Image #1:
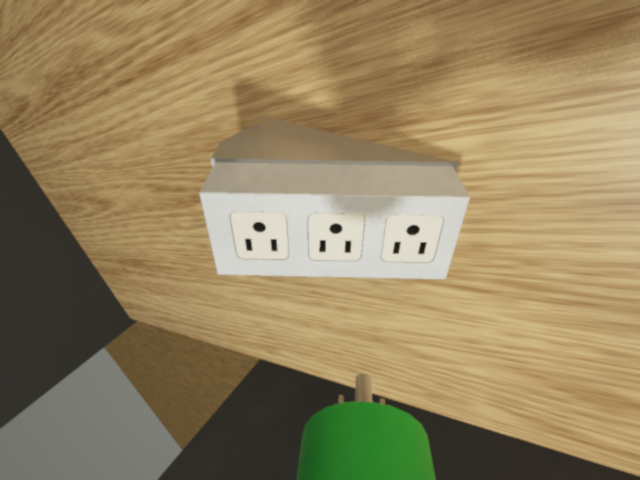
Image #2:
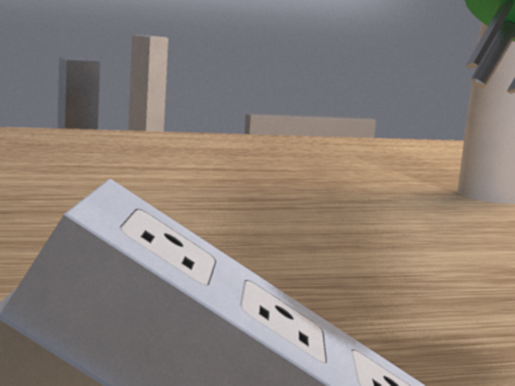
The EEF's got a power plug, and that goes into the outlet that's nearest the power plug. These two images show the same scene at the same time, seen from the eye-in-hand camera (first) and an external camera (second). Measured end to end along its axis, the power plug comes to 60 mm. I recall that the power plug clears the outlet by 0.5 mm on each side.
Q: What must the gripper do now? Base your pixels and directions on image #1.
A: Tilt the power plug's back end 3° right and 11° farther from the camera, pivoting on its tip. Move the power plug 7.8 mm left and 3.2 mm farther from the camera. Then guide it straight in.
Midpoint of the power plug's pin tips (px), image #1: [362, 391]
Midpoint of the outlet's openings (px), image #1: [335, 238]
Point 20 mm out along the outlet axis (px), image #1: [335, 265]
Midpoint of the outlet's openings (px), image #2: [284, 319]
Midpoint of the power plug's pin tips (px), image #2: [485, 81]
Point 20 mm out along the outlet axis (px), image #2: [325, 260]
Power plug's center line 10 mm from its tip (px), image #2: [504, 48]
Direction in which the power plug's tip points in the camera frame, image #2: [-0.50, 0.87, -0.02]
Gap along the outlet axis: 82.4 mm
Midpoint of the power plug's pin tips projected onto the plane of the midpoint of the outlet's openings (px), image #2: [306, 329]
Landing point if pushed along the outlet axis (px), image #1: [351, 232]
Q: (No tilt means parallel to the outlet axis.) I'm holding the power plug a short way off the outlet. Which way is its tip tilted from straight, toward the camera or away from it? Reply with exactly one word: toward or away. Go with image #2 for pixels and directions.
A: toward
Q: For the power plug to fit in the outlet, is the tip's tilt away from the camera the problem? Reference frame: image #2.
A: No
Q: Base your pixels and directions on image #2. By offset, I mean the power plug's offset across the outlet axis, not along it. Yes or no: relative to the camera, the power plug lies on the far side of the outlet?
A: Yes
